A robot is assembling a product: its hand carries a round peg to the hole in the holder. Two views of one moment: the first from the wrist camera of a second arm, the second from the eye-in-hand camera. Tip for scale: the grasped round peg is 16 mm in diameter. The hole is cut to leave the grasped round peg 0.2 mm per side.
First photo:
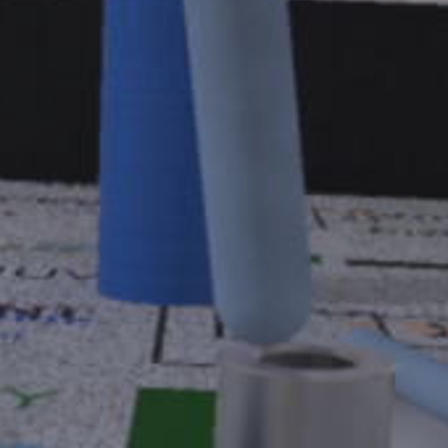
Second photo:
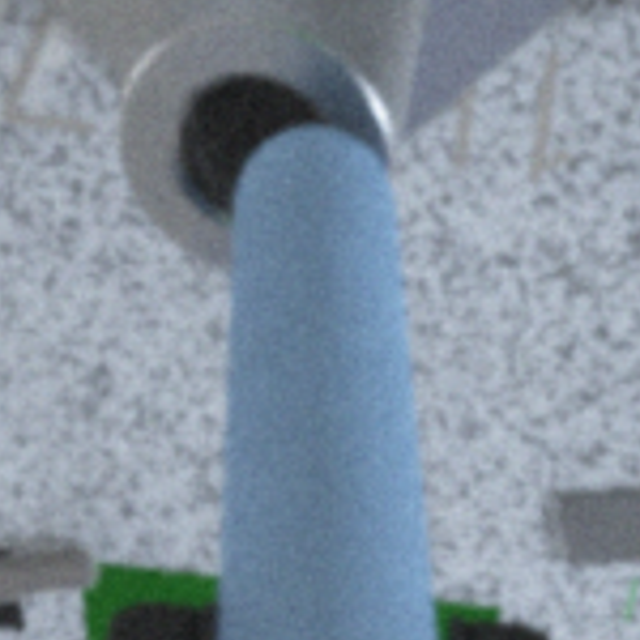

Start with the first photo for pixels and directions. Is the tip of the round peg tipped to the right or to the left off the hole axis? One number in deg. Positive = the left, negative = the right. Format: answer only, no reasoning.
-8
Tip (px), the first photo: (268, 344)
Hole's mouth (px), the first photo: (307, 357)
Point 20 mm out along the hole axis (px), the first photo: (314, 236)
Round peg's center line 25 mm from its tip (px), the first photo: (253, 192)
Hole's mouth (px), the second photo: (254, 157)
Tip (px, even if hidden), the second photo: (314, 171)
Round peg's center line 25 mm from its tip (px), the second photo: (318, 309)
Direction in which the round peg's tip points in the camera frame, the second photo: [-0.07, -0.72, 0.69]
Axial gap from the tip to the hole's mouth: 1.9 mm
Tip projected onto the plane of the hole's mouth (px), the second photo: (316, 162)
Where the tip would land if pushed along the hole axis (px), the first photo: (267, 355)
